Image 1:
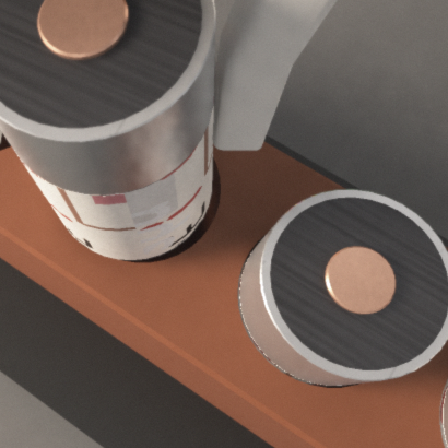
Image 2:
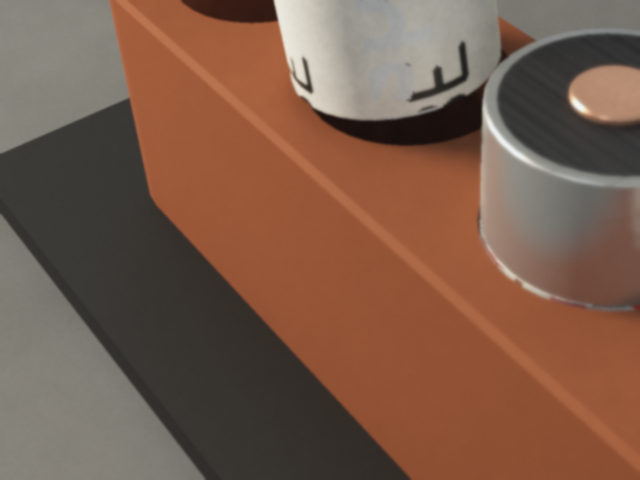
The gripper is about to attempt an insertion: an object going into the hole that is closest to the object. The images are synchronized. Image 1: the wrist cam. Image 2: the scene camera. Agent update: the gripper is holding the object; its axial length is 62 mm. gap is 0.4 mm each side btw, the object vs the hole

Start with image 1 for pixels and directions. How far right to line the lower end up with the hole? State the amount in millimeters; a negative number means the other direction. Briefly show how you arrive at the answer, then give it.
Lower end at [131, 183], hole at [140, 185]
Gap along the axis ≈ 3.4 mm
Pushed straight in, it lands at [131, 188]
Its miss has a component of 9.2 px left
Scale that way ≈ 4.71 px/mm
Offset = 9.2 / 4.71 = 2.0 mm
Answer: +2.0
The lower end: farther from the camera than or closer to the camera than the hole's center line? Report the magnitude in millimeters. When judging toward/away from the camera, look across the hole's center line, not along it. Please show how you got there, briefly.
Image 1: lower end at [131, 183], hole at [140, 185]
Image 2: lower end at [395, 62], hole at [410, 79]
Let g be the gap along the axis, d the offset away from image 1's camera, and s the offset to the right in image 1
s ≈ -2.0 mm
In image 1 it looks 0.1 mm out along the axis: 0.32 g + 0.95 d + 0.02 s = 0.1
In image 2 it looks 2.8 mm out along the axis: 0.81 g + 0.53 d - 0.26 s = 2.8
Solving: g = 3.5 mm, d = -1.0 mm
Answer: 1.0 mm closer
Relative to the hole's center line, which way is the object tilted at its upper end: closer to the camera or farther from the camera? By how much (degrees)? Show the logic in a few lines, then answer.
Lower end at [131, 183]
50 mm back along its center line: [96, 64]
If it were straight, that would be at [141, 70]
The difference has a component of 4.1 px farther from the camera
At about 6.36 px/mm, that's 4.1 / 6.36 = 0.6 mm
Its upper end leans asin(0.6 / 50) = 1° that way, so its lower end points closer to the camera
Answer: 1 deg farther
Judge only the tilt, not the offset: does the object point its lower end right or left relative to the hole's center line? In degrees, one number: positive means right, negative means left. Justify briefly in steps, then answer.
Lower end at [131, 183]
50 mm back along its center line: [96, 64]
If it were straight, that would be at [141, 70]
The difference has a component of 45.4 px left
At about 7.09 px/mm, that's 45.4 / 7.09 = 6.4 mm
Its upper end leans asin(6.4 / 50) = 7° that way, so its lower end points right
Answer: +7
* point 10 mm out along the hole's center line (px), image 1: [142, 169]
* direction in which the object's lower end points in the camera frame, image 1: [0.19, 0.34, 0.92]
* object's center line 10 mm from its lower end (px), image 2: [386, 6]
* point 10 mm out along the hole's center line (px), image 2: [408, 26]
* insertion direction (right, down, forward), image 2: [0.07, 0.73, 0.68]
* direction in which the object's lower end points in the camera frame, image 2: [0.17, 0.77, 0.62]
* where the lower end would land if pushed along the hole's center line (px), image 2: [396, 79]
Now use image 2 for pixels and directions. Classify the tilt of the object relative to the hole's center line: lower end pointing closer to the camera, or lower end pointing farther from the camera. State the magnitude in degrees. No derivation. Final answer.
4 deg closer
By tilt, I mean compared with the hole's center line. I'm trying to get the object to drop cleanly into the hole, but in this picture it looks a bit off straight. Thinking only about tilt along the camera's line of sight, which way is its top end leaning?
Away from the camera
